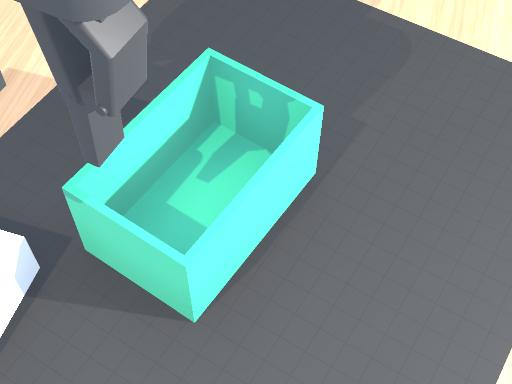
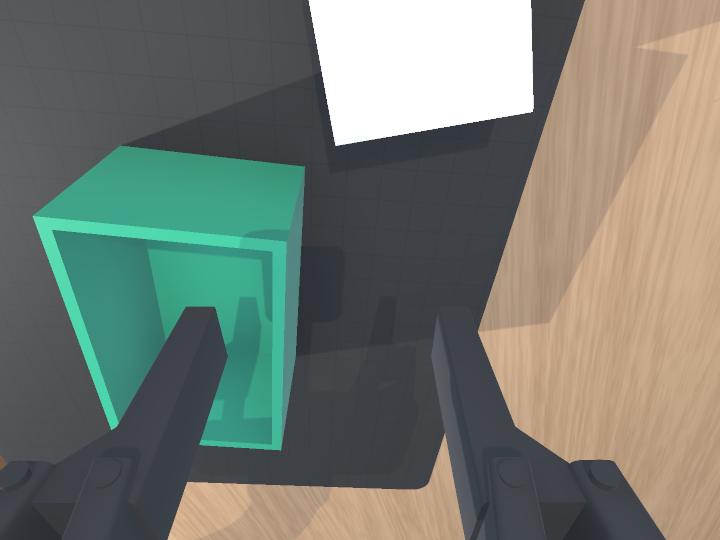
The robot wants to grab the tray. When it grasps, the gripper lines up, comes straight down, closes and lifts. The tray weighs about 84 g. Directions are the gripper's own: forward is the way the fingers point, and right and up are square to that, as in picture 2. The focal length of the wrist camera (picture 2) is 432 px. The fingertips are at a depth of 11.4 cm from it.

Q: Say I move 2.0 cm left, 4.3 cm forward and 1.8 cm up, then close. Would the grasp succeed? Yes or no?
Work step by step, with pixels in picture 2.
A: Open fingertips: [183, 197] and [359, 197]
Their height above the table: 3.6 cm
Way in: a finger hits the tray at [162, 227].
Answer: No

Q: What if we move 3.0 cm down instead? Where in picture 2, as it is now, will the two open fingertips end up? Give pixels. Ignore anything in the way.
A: [240, 405] and [424, 405]

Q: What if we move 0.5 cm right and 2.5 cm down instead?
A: [253, 394] and [441, 394]
